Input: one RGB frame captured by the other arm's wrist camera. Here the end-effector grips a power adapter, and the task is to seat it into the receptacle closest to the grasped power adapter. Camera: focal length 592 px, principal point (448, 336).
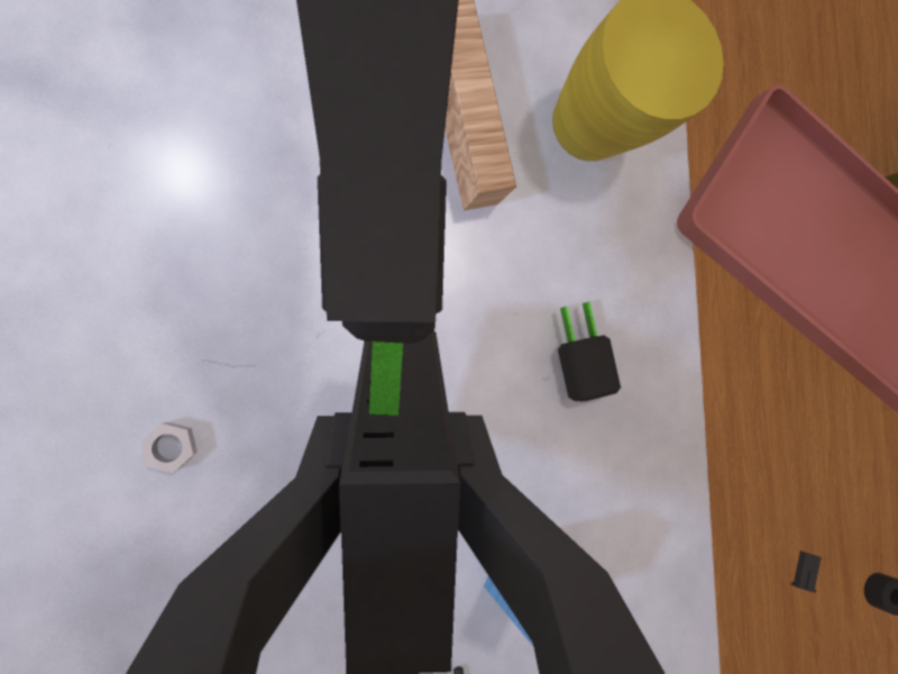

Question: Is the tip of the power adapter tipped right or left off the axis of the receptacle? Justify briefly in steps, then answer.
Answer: Tip at (384, 401)
10 mm back along its center line: (386, 361)
If it were straight, that would be at (384, 361)
The difference has a component of 2.4 px right
At about 4.48 px/mm, that's 2.4 / 4.48 = 0.5 mm
Its back end leans asin(0.5 / 10) = 3° that way, so its tip points left
Answer: Left
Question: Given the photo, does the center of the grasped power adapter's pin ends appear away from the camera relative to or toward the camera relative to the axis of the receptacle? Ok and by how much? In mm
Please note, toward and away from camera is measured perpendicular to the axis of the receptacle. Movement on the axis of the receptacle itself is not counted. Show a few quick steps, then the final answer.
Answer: Tip at (384, 401), receptacle at (377, 448)
Gap along the axis ≈ 11.1 mm
Pushed straight in, it lands at (384, 443)
Its miss has a component of 4.8 px away from the camera
Scale that way ≈ 2.2 px/mm
Offset = 4.8 / 2.2 = 2.2 mm
Answer: Away, 2.2 mm
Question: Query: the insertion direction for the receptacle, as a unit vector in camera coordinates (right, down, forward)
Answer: [-0.03, 0.94, 0.34]
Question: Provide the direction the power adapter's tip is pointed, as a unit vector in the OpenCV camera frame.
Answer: [-0.09, 0.94, 0.34]
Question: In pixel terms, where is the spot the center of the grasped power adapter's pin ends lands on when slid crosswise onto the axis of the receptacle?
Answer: (377, 405)
